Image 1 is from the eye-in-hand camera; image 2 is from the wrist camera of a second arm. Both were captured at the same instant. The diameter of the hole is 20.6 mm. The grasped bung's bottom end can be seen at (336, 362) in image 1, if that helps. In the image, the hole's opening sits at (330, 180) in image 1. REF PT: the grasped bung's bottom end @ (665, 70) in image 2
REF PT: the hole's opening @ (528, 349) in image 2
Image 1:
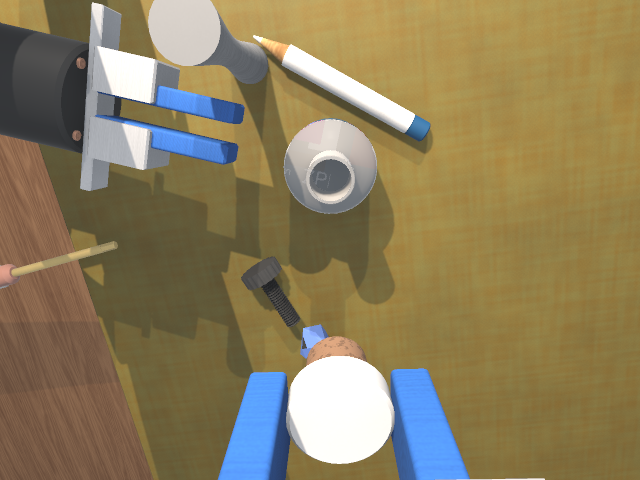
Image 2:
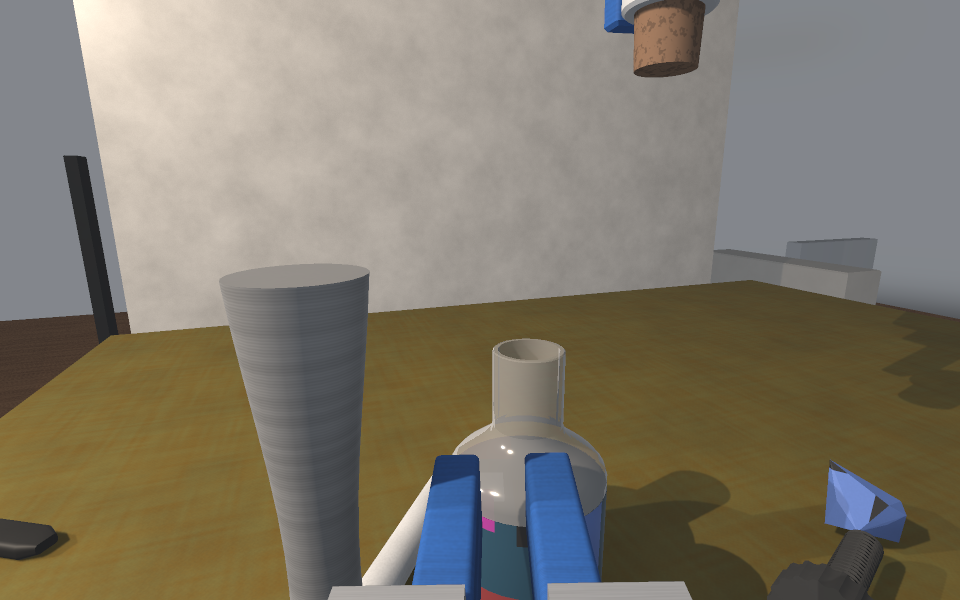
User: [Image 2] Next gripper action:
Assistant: Move the grasped bung 39 mm to the left and 20 mm nearer to the camera. Then guide it straight in.
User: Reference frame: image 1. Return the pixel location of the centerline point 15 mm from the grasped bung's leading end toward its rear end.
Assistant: (338, 394)
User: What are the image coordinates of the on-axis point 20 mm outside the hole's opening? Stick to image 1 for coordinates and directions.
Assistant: (330, 187)
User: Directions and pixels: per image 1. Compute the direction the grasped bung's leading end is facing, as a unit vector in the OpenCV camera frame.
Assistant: [0.00, -0.30, 0.95]
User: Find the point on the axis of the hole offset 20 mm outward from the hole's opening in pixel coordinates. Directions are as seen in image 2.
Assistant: (529, 290)
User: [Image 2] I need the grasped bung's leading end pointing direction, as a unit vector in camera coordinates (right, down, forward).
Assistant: [0.01, 0.98, 0.20]
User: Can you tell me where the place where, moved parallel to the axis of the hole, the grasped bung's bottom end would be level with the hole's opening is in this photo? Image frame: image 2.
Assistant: (645, 339)
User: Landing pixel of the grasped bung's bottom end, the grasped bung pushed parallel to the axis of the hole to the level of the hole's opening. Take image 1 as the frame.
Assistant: (333, 263)
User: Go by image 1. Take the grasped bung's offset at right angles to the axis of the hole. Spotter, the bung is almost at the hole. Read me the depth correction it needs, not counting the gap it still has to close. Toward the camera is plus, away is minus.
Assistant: +43 mm
